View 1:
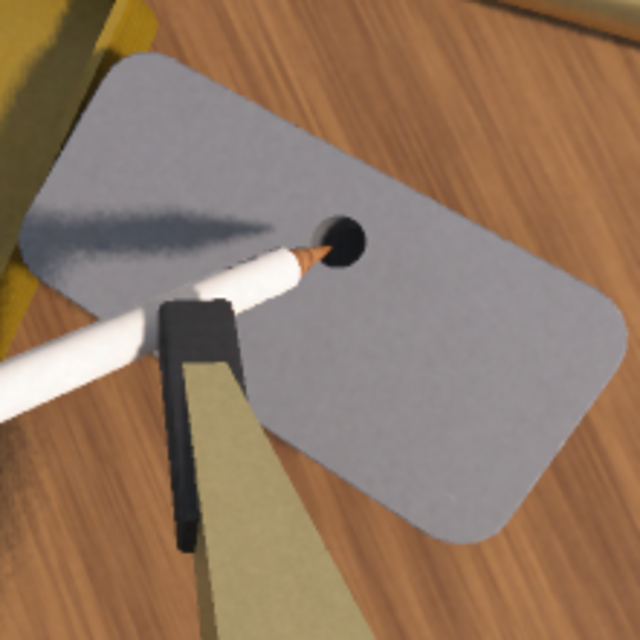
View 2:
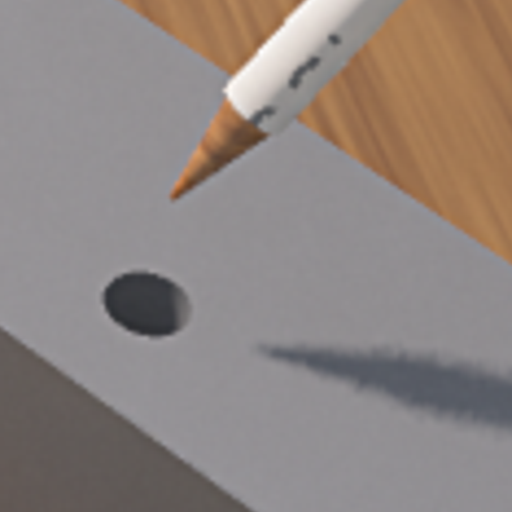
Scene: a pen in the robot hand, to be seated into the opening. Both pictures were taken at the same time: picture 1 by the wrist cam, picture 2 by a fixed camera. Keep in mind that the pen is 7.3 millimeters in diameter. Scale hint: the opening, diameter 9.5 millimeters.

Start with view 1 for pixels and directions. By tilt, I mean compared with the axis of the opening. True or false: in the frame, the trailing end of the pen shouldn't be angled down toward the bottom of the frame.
True
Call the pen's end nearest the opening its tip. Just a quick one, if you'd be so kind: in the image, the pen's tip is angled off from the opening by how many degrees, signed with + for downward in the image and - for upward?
-19°
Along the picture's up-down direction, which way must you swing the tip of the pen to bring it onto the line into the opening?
Downward
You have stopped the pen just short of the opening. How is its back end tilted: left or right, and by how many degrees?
Left, 28°
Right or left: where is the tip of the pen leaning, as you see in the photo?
right
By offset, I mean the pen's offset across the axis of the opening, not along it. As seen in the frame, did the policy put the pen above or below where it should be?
Below
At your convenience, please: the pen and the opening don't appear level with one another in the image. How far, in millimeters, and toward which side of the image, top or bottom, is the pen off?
Toward the bottom, 2.3 mm
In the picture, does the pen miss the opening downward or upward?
It misses downward in the picture.
